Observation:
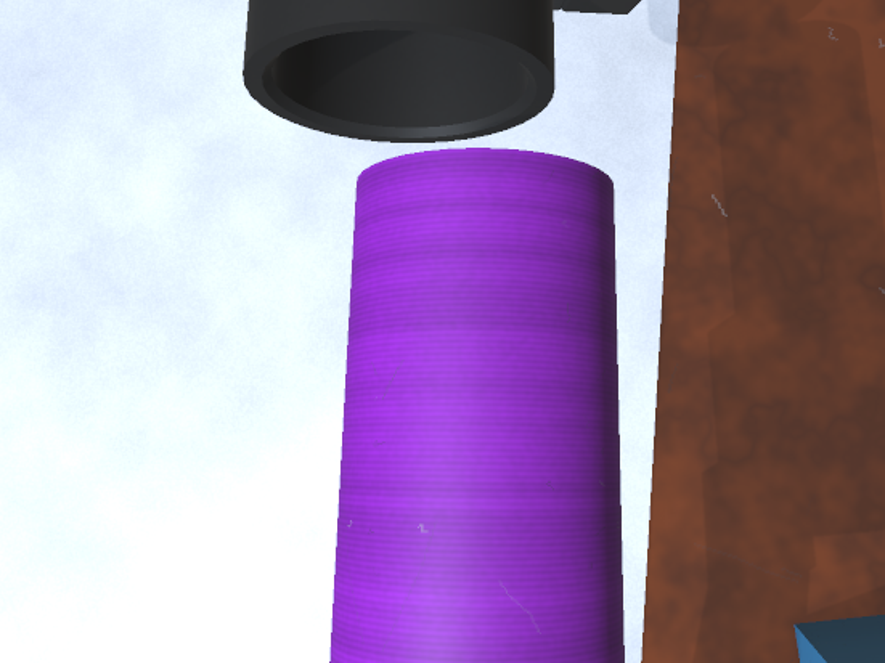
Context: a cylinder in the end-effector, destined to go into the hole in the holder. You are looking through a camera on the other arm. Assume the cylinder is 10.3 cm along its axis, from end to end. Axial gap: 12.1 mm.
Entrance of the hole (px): (401, 91)
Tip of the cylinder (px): (485, 188)
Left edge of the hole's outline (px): (273, 88)
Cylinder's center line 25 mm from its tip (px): (481, 402)
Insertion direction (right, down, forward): [0.00, -0.96, 0.29]
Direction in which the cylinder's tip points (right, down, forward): [0.01, -0.96, 0.28]
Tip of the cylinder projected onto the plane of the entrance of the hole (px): (485, 94)
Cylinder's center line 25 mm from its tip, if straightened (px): (485, 402)
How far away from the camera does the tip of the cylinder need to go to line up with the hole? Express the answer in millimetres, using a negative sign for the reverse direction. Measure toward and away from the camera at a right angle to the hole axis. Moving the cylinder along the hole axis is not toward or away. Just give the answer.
-0.6
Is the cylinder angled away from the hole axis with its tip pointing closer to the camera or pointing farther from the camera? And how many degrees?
0.9° closer
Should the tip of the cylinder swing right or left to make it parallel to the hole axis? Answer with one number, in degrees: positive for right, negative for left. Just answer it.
-0.8
